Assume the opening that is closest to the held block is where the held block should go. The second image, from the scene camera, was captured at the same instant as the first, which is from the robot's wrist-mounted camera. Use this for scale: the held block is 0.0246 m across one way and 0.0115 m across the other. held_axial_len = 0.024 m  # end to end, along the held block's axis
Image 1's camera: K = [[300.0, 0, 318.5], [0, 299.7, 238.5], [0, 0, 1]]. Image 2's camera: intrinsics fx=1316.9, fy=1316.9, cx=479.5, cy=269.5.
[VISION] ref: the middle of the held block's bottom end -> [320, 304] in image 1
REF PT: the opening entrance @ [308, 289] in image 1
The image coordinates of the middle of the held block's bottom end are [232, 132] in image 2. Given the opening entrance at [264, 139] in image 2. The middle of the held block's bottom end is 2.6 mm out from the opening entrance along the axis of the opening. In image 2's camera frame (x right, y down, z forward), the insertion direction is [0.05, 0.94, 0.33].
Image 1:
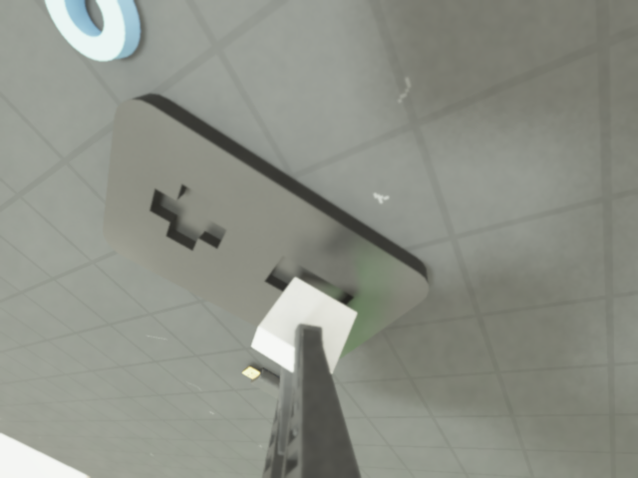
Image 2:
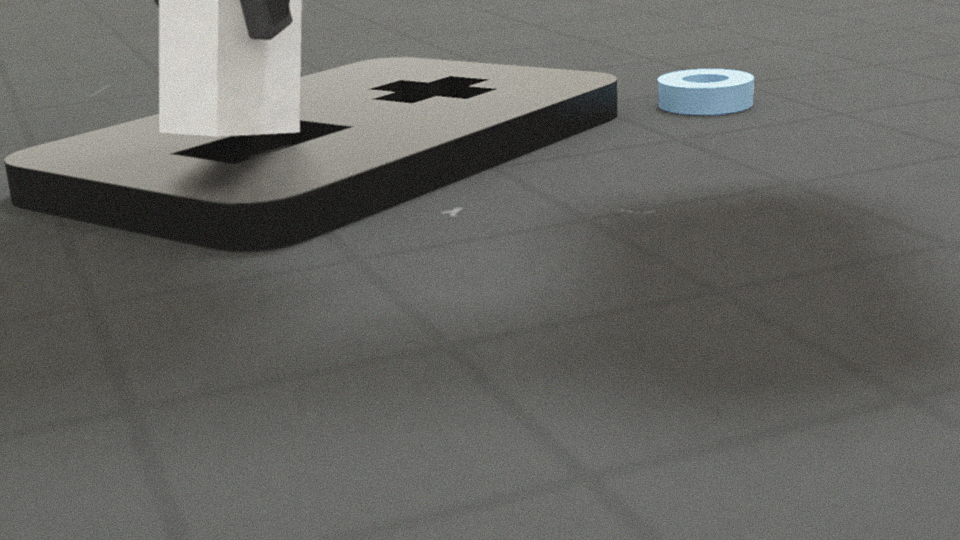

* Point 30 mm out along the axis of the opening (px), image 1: [283, 365]
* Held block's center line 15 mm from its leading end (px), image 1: [302, 335]
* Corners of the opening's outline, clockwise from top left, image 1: [283, 255], [354, 297], [330, 318], [264, 281]
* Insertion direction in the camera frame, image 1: [0.20, -0.59, 0.78]
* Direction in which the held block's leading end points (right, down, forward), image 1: [0.38, -0.50, 0.78]
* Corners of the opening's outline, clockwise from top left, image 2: [169, 153], [289, 118], [354, 126], [234, 164]
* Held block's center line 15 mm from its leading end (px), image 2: [232, 43]
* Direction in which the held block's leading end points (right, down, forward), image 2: [-0.04, 0.99, 0.15]
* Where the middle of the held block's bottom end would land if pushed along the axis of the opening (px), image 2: [233, 147]
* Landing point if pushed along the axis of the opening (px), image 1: [321, 299]
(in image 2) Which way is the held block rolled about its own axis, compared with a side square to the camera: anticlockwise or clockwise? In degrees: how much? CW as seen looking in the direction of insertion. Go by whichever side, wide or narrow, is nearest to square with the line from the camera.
35° clockwise
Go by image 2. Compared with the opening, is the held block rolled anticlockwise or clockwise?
Anticlockwise
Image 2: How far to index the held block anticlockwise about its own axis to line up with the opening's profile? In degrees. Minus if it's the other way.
-12
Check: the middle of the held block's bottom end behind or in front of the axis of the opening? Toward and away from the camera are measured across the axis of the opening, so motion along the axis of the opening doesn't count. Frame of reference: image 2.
In front
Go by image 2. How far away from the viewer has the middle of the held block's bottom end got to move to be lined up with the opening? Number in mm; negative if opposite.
4
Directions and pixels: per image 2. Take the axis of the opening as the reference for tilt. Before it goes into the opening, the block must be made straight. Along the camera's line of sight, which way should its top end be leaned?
Toward the camera
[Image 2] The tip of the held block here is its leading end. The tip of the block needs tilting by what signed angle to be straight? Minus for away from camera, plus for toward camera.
-9°
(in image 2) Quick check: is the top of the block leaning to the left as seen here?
No.
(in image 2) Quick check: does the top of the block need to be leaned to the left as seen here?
Yes.
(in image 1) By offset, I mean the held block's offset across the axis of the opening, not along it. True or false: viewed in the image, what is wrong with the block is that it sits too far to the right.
True
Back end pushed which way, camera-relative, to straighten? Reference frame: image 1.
Away from the camera.
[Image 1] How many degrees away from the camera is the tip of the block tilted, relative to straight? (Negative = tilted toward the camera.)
2°
